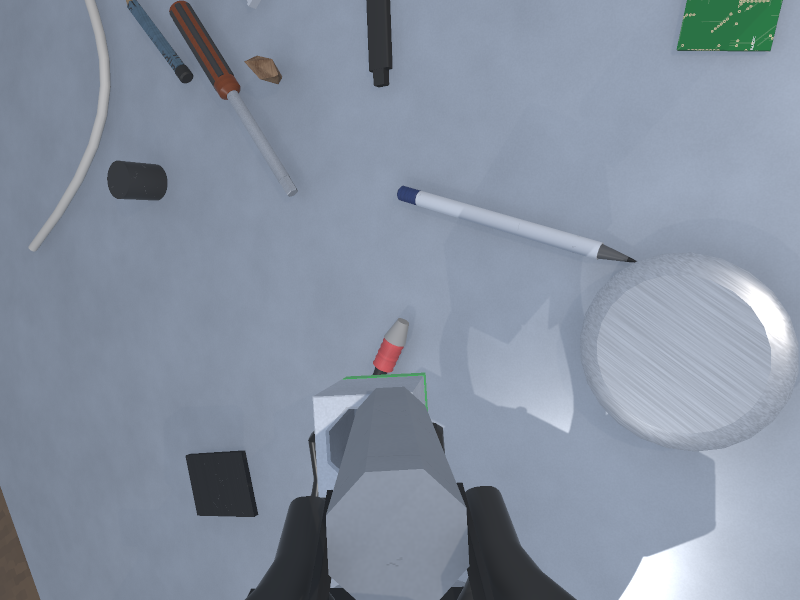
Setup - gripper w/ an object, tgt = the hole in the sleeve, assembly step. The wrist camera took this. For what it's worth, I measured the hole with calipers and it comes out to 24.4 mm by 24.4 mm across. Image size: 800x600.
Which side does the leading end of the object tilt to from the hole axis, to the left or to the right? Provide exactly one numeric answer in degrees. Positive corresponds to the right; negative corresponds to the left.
-8
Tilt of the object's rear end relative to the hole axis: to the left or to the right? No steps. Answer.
Right
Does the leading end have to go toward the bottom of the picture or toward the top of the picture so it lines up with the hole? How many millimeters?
Down, 9.2 mm
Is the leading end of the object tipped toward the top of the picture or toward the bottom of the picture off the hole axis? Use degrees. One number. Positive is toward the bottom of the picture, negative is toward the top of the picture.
1
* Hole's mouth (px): (364, 445)
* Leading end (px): (391, 421)
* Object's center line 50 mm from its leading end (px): (393, 460)
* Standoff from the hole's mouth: 5.0 mm
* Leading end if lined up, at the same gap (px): (362, 449)
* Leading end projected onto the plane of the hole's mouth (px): (393, 418)
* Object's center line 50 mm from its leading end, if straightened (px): (364, 462)
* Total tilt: 8 deg
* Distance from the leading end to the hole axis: 13.4 mm
